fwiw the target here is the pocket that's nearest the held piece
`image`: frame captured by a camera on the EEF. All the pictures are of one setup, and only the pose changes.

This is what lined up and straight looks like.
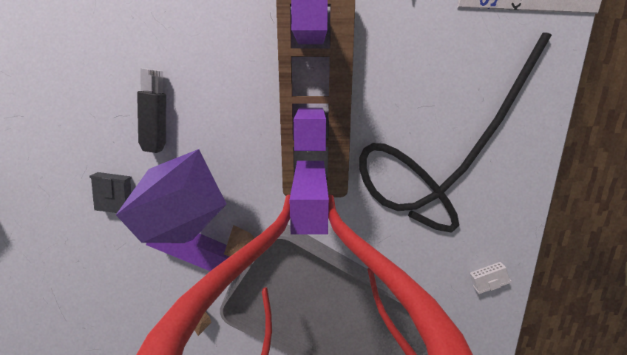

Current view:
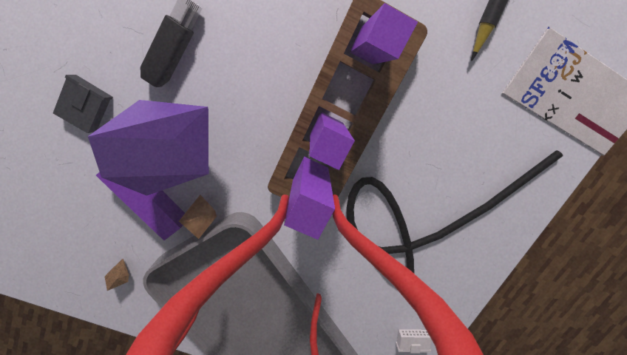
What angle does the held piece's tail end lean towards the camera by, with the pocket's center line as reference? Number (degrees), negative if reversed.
0.1

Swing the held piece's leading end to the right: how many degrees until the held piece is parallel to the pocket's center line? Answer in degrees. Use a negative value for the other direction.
-0.1

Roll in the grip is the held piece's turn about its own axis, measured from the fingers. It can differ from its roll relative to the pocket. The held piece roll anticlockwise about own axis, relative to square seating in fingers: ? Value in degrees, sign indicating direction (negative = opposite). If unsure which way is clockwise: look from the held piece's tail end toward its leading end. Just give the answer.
-25.7

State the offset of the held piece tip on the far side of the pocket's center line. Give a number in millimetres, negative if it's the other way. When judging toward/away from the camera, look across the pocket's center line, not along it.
-1.8

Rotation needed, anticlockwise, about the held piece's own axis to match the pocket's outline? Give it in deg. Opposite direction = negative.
0.0

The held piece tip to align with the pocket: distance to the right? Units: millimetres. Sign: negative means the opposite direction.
-1.7

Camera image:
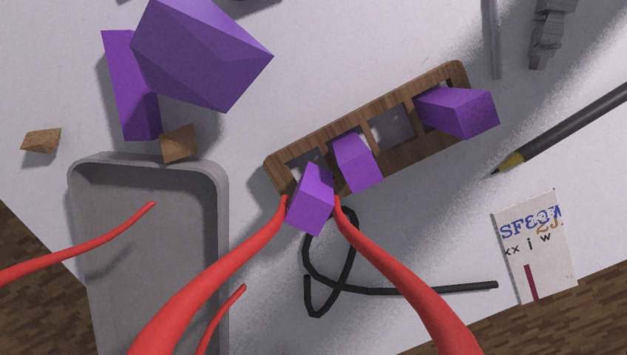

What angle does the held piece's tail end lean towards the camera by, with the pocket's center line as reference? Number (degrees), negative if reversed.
4.4

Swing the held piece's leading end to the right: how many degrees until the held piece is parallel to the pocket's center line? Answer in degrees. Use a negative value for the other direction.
-2.8

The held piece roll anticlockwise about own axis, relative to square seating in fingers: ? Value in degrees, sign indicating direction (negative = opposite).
-26.0

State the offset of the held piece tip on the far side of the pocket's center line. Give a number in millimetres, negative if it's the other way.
3.5

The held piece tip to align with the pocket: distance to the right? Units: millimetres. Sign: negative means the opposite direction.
-3.4

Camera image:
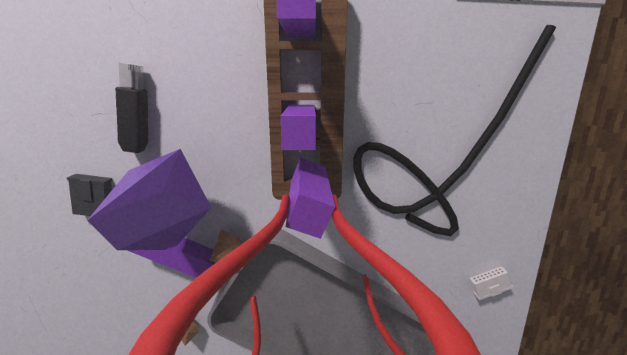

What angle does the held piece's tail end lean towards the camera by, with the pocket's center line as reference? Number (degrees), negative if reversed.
0.4

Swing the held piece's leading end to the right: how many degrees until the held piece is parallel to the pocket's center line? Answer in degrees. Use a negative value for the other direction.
1.4

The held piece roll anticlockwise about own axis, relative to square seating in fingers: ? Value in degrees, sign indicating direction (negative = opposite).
-21.7

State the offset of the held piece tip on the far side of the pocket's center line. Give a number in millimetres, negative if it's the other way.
3.0

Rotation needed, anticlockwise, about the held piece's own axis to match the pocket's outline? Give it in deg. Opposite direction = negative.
21.7

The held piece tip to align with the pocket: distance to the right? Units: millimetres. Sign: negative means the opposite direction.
-4.4

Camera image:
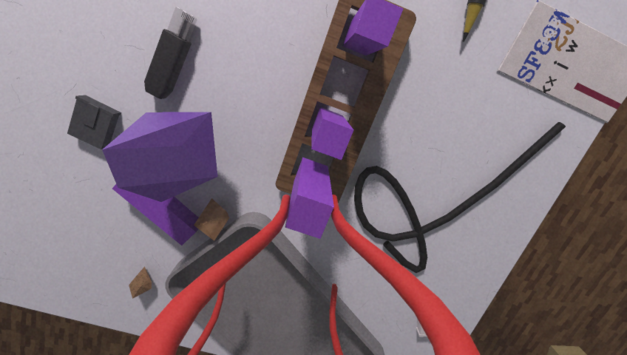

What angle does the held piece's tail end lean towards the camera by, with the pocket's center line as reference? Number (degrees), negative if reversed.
0.1

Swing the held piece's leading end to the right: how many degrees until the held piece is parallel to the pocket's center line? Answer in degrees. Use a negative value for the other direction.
-0.2

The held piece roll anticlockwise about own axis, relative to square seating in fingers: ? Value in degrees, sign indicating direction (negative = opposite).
-20.2

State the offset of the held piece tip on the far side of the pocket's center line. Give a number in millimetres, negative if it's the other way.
0.4

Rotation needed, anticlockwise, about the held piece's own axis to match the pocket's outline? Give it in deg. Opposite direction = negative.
0.0

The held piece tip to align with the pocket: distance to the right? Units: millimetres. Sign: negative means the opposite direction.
1.4
